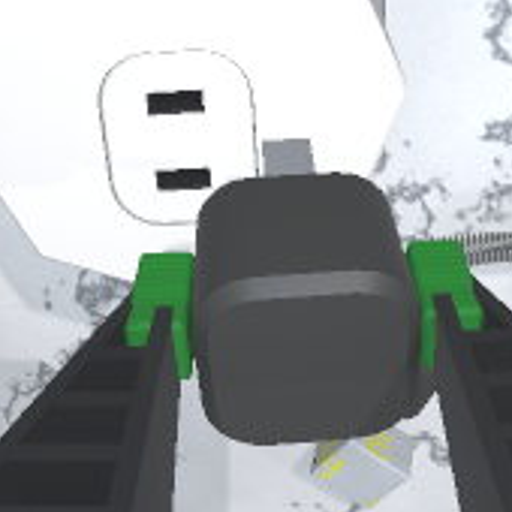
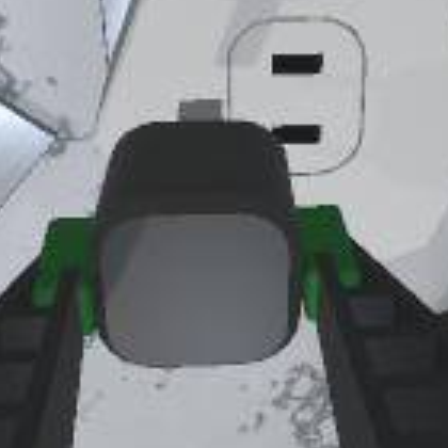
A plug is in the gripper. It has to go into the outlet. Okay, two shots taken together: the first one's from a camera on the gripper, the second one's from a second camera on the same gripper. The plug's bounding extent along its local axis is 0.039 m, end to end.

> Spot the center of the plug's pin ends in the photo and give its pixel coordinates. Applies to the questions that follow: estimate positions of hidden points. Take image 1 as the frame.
[287, 185]
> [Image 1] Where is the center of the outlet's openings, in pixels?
[179, 141]
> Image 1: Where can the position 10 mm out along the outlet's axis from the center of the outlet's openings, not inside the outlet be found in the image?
[173, 172]
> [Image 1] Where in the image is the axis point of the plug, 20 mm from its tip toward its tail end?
[297, 269]
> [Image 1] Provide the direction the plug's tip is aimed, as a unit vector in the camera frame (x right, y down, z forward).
[-0.16, -0.48, 0.86]
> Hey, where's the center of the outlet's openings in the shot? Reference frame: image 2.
[296, 100]
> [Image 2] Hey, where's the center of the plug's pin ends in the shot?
[202, 143]
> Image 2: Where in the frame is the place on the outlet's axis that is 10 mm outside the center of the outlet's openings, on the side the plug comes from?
[303, 125]
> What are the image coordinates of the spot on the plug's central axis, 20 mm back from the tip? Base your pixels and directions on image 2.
[200, 208]
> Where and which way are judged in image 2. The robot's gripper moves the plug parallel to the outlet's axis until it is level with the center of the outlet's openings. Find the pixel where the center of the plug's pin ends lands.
[201, 102]
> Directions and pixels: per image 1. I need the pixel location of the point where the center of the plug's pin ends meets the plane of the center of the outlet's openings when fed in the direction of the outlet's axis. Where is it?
[285, 136]
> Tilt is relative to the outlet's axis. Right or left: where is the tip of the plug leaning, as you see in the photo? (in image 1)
left
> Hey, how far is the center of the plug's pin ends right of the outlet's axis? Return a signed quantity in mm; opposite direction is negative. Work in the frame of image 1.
15.7
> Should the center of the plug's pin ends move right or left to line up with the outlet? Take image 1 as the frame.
Left
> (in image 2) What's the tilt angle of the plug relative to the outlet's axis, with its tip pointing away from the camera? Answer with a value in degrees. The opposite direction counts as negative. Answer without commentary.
1
